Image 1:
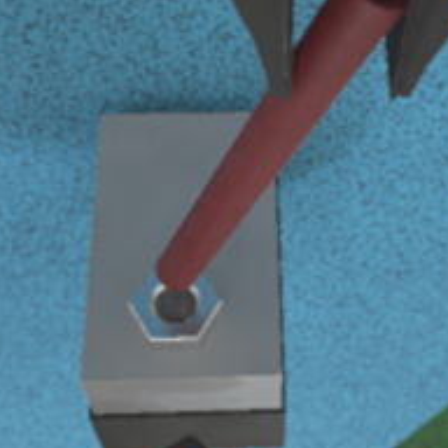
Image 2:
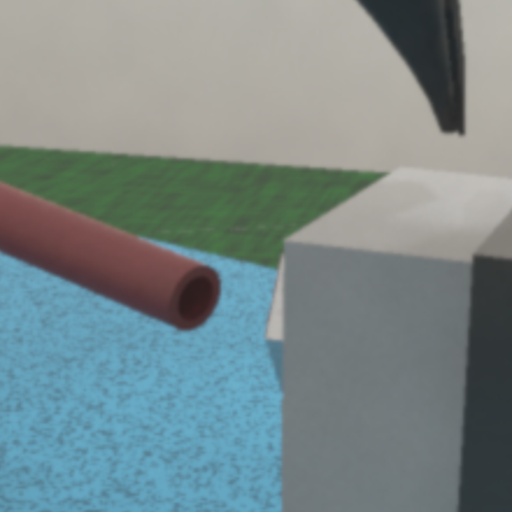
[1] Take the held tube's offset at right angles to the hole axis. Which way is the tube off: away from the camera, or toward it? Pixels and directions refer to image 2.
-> away

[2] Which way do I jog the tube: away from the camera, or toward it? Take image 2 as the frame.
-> toward

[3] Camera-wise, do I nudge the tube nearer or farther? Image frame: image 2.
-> nearer

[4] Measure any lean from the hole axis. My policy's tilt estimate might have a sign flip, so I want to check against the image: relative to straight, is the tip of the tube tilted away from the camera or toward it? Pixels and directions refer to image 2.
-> The tip is tilted toward the camera.

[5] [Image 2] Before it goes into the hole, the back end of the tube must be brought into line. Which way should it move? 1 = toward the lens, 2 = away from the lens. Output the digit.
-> 1

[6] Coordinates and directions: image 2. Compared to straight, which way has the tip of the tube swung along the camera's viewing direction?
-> Toward the camera

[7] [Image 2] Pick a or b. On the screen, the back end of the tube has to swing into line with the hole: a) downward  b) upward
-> a
